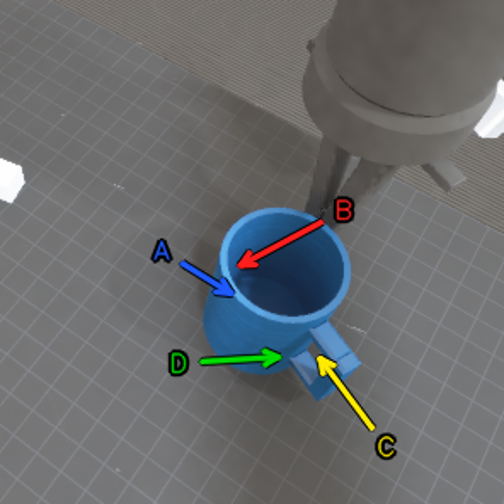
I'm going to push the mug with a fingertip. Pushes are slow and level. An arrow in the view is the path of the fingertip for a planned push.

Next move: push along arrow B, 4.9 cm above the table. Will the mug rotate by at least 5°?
Yes
